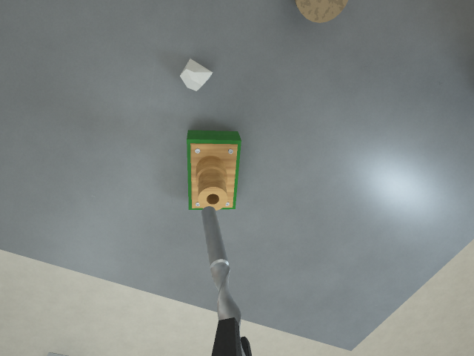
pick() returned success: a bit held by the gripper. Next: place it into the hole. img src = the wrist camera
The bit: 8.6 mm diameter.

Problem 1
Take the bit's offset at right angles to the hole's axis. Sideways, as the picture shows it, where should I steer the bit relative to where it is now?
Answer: Further right
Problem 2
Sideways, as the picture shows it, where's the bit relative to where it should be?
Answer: Too far left
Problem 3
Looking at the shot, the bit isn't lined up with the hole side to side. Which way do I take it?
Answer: Right
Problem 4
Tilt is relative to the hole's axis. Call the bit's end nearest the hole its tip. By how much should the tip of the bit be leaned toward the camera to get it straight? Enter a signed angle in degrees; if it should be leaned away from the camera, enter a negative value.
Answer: 3°
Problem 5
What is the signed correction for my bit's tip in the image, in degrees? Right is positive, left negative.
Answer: 6°
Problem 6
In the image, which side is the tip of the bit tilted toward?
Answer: Left
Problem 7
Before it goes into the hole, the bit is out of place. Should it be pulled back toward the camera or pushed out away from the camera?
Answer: Pushed out
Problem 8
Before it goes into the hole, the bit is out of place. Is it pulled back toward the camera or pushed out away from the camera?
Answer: Pulled back
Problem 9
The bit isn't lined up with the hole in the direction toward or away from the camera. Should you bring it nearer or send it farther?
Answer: Farther
